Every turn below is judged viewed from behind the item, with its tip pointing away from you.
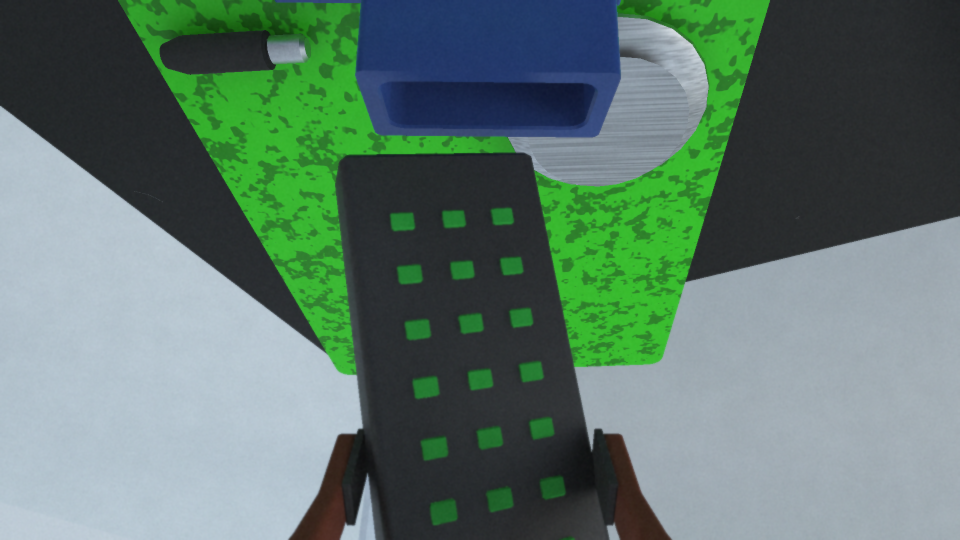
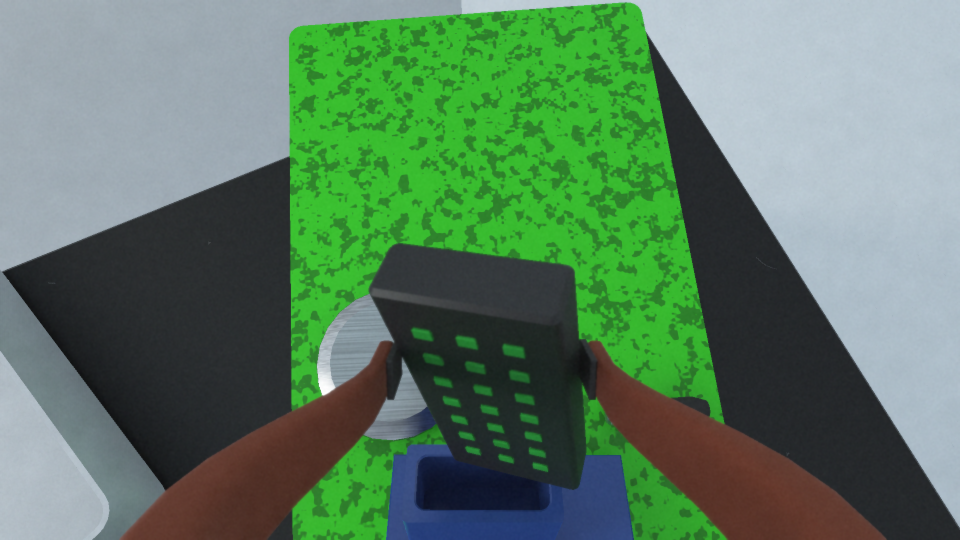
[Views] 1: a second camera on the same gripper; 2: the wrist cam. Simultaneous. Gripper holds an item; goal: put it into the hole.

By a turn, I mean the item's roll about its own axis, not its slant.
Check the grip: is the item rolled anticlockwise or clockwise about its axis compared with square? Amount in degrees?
18° clockwise
